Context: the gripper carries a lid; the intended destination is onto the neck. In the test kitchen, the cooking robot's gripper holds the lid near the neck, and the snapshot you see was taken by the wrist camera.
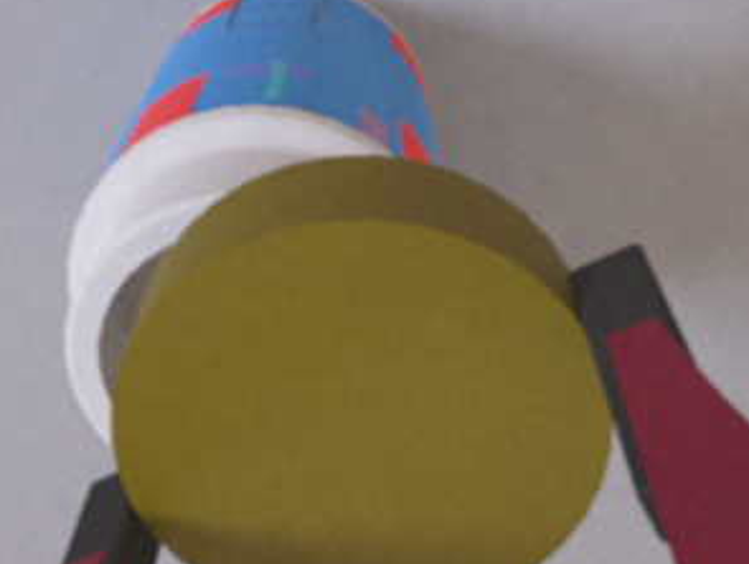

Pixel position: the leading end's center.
(364, 359)
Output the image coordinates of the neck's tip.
(252, 365)
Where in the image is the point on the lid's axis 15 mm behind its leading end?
(362, 429)
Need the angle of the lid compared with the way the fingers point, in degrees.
0°
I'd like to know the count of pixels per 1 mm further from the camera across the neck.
5.7
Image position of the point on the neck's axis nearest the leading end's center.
(243, 415)
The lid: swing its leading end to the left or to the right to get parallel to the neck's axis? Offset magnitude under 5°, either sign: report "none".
none
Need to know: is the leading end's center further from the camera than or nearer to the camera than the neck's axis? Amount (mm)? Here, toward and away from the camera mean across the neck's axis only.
Nearer, 10.6 mm
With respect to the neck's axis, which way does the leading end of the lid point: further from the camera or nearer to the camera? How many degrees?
Nearer, 1°
